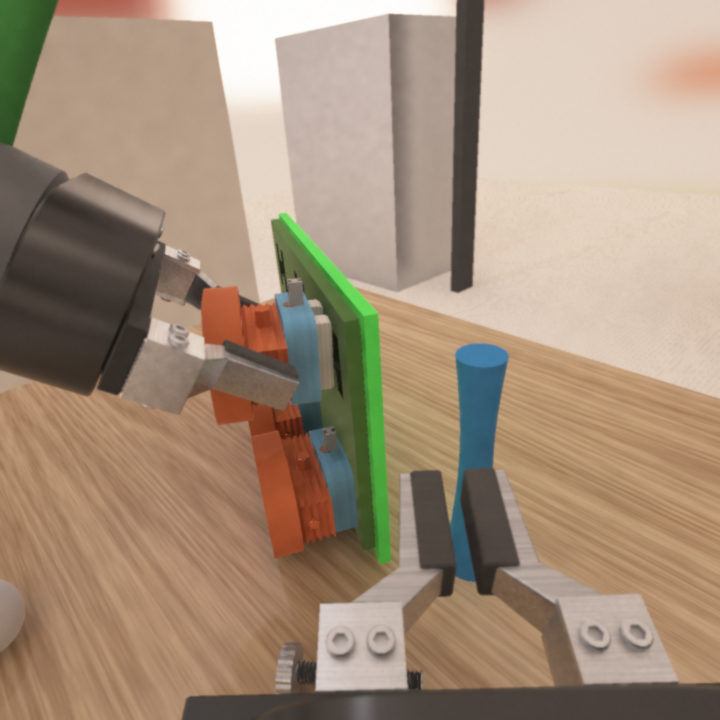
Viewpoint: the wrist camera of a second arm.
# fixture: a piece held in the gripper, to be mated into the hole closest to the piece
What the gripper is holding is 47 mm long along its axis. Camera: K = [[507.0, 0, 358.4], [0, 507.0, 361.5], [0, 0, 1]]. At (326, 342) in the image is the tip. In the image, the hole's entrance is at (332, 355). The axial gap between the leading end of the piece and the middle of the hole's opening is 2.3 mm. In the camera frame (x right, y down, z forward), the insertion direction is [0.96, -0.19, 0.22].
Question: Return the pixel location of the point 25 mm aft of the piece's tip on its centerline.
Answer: (266, 349)

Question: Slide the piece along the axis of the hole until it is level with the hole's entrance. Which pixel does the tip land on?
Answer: (331, 341)

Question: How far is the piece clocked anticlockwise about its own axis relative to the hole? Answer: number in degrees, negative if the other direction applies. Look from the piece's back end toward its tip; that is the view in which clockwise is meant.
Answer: 1.5

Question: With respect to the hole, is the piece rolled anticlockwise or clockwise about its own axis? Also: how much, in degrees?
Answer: Anticlockwise, 1.5 deg

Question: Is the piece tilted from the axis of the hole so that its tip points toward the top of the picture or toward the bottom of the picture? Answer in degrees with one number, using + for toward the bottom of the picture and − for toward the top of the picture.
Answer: 4.1

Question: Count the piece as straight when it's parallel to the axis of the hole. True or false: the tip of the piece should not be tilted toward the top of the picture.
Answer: False

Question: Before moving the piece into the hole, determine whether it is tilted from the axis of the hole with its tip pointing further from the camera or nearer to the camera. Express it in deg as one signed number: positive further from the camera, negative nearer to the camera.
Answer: -1.5

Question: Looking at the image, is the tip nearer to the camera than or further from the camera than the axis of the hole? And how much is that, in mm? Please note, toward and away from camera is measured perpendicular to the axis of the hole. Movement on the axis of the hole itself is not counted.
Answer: Can't tell exactly from this view: somewhere between 10 mm nearer and 1 mm further. A closer look or another angle would help.
